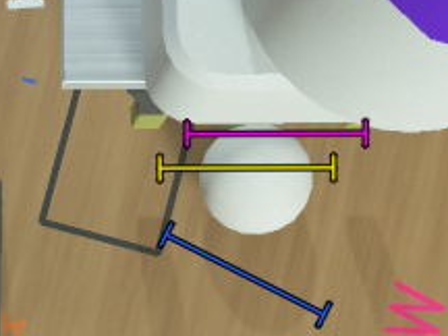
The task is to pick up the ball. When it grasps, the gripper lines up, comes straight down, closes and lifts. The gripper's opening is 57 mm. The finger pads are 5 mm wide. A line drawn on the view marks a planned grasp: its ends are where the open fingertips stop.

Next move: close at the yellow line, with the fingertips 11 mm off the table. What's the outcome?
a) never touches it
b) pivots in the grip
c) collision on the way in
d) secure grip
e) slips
d
